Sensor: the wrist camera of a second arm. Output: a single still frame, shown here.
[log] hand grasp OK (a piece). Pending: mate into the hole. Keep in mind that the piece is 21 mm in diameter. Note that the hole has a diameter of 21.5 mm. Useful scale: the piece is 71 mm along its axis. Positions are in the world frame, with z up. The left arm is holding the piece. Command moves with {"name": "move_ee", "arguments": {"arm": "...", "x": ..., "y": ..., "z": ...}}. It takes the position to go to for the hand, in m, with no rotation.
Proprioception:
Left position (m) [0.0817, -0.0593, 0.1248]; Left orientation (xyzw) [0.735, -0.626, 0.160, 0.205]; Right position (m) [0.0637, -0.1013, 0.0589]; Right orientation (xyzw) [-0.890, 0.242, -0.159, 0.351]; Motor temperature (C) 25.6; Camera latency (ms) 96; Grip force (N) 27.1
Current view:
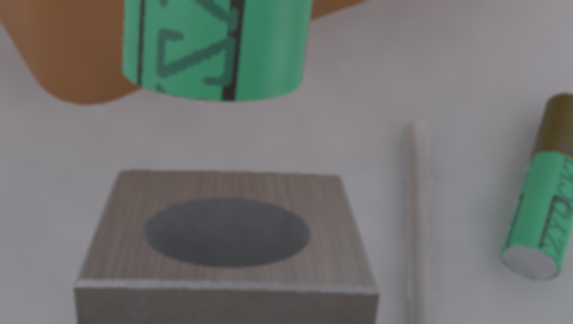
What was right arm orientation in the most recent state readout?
[-0.890, 0.242, -0.159, 0.351]

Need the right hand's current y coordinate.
-0.1013 m
